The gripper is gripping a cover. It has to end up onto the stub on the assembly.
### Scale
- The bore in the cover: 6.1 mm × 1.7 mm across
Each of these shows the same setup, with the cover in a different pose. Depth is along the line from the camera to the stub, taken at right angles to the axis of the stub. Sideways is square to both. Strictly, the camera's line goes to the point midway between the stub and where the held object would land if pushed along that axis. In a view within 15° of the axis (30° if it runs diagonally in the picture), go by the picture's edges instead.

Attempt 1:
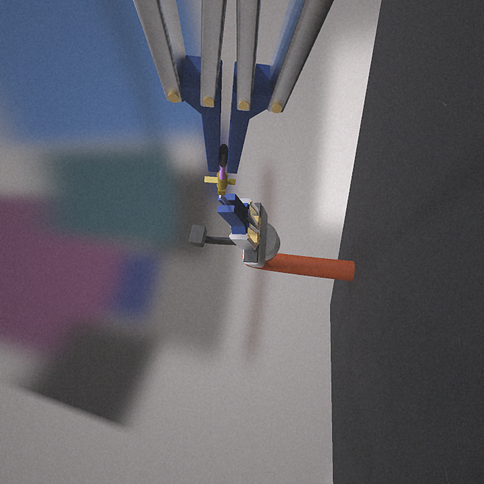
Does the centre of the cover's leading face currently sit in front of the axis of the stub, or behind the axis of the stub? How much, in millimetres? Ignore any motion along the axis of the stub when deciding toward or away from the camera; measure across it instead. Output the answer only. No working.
4 mm in front
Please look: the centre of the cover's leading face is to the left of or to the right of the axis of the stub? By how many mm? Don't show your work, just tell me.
4 mm right
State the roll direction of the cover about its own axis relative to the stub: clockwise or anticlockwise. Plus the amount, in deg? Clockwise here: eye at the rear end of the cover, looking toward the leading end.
2° anticlockwise
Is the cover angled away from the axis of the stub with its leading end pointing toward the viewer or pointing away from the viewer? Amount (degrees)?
14° away
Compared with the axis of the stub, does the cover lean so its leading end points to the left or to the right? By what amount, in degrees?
15° left
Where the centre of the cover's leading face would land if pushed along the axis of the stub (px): (226, 194)
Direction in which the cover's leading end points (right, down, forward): [-0.10, 0.19, 0.98]
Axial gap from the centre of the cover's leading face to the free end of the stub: 13 mm

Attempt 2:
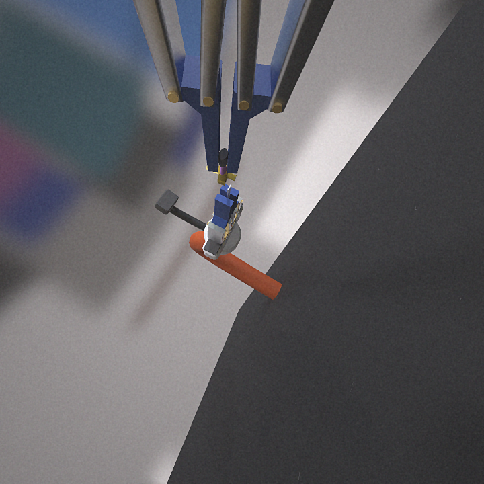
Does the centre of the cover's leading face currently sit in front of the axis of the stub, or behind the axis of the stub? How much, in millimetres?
3 mm behind
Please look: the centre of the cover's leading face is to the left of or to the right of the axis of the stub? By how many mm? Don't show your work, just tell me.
6 mm left
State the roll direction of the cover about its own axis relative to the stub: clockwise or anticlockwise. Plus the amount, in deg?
7° anticlockwise
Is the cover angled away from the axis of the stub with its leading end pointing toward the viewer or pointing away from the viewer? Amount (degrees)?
12° away
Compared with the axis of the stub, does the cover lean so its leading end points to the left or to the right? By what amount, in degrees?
0°
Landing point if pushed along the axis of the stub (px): (222, 183)
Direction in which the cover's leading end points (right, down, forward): [-0.07, -0.02, 1.00]
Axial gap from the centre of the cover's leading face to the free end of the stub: 11 mm
